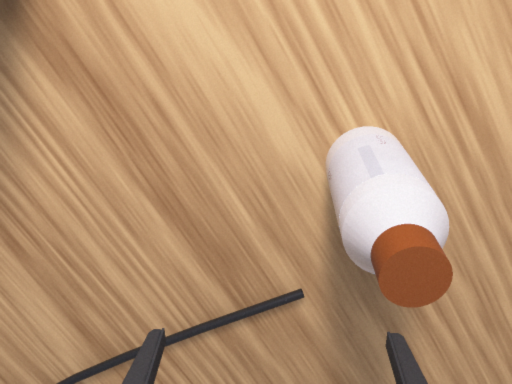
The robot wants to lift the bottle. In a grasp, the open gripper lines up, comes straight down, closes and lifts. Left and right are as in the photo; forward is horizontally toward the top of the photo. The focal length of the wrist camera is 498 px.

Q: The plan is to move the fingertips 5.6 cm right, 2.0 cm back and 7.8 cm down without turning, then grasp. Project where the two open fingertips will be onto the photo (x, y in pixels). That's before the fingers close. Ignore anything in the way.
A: [334, 252] and [476, 253]

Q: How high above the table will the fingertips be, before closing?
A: 9.7 cm

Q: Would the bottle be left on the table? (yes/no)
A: no
